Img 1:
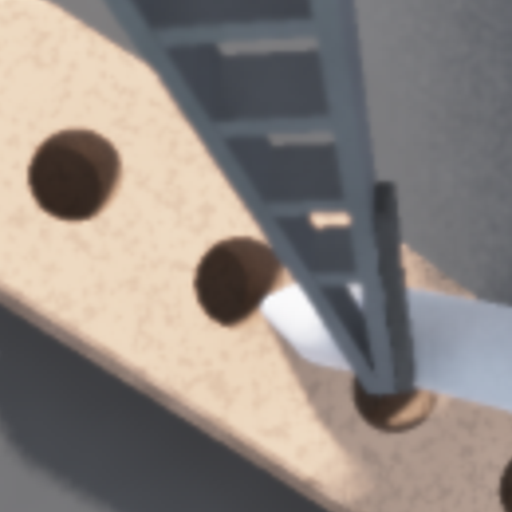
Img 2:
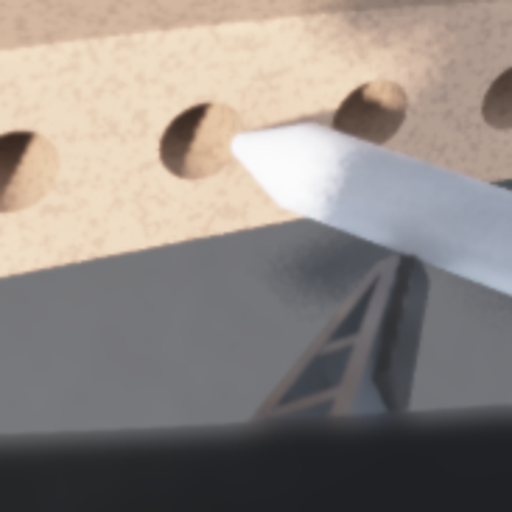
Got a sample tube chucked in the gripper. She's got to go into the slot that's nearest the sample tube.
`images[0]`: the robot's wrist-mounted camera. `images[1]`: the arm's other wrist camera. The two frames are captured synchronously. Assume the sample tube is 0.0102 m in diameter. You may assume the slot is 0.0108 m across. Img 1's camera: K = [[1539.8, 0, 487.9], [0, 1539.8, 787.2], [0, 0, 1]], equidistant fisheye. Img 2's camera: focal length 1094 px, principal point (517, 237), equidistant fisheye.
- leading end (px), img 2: (238, 143)
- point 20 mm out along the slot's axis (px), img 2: (269, 244)

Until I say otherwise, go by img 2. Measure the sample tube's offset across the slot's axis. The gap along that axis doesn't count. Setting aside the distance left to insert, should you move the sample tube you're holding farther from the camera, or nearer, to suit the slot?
Nearer
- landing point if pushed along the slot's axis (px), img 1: (268, 307)
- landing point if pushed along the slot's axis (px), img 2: (236, 140)
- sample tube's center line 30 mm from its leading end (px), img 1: (466, 348)
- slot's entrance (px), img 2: (202, 141)
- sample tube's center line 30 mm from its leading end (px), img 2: (458, 223)
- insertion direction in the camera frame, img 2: [-0.55, -0.59, 0.59]

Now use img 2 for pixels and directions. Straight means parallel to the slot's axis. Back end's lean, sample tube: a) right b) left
a

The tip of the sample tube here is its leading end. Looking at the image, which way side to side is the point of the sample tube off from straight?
Left
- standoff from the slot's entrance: 0.8 mm
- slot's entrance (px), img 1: (239, 282)
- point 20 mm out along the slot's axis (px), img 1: (282, 279)
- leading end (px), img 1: (270, 307)

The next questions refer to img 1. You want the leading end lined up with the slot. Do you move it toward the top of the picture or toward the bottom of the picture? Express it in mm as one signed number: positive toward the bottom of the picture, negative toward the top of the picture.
-3.0

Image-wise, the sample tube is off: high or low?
Low
